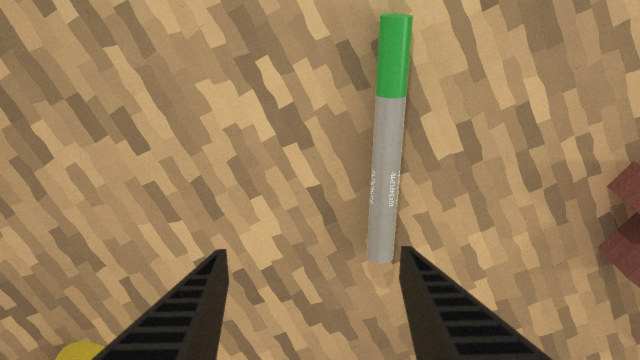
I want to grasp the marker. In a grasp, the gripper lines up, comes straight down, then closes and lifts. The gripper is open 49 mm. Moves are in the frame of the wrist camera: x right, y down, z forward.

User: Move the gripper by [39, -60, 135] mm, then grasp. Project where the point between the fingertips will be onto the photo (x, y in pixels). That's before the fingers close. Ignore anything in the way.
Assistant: [389, 113]

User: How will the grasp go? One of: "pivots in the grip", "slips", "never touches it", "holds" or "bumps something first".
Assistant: holds

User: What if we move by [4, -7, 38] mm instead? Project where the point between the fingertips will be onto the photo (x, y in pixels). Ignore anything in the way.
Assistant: [326, 226]

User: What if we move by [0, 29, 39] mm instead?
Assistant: [315, 327]
